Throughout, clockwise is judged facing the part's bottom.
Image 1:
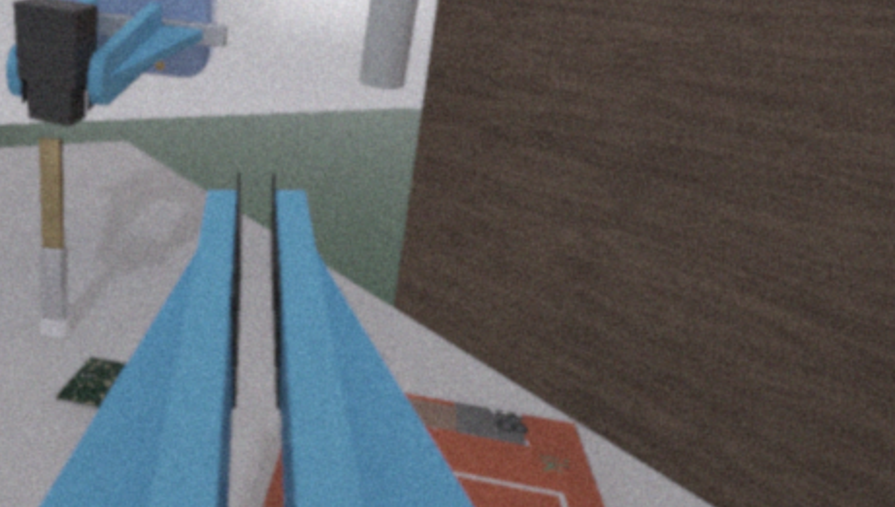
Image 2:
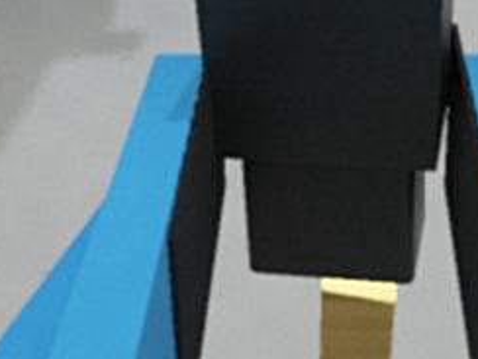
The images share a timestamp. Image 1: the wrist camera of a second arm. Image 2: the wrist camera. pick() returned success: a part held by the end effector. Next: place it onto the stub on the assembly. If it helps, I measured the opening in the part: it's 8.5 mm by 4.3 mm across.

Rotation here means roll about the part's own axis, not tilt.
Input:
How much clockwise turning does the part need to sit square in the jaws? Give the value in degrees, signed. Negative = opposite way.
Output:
+9
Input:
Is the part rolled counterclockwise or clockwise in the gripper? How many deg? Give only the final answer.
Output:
counterclockwise, 9°
